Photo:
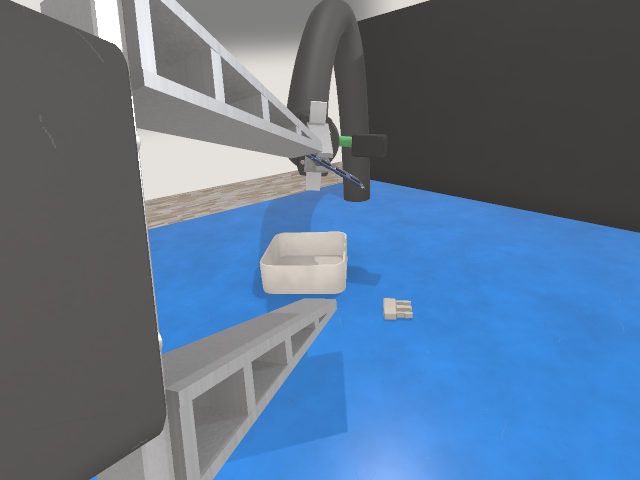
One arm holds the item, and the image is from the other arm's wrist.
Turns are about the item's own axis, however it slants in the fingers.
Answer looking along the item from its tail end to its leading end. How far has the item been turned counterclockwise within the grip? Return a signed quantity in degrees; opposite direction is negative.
25
